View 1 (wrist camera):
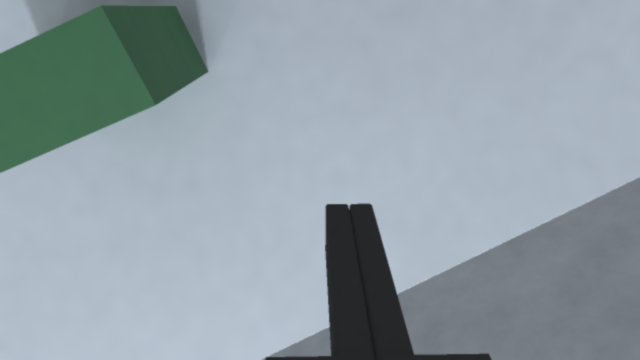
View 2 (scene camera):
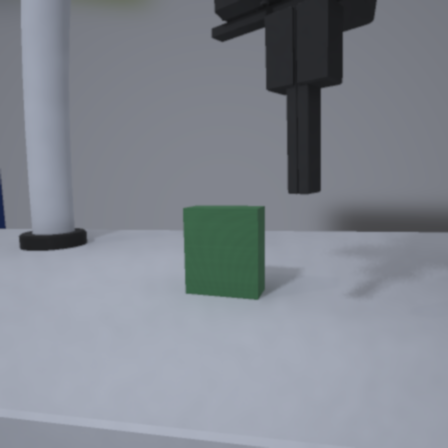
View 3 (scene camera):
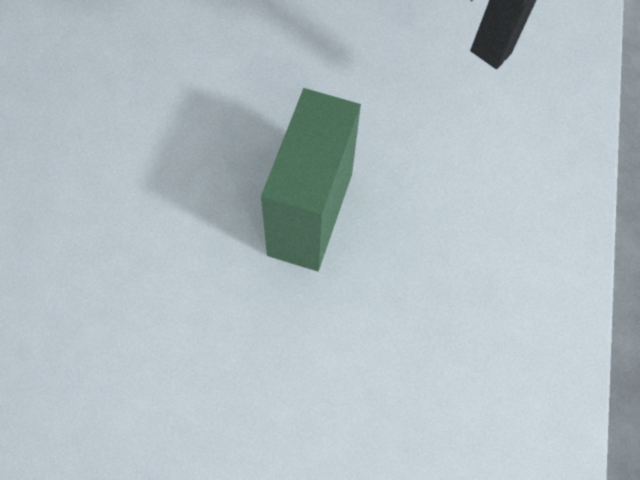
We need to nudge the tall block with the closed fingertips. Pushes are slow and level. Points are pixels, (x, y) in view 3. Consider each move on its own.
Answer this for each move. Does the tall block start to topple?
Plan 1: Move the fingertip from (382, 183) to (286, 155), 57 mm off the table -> Yes.
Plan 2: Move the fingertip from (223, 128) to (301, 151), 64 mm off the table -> Yes.
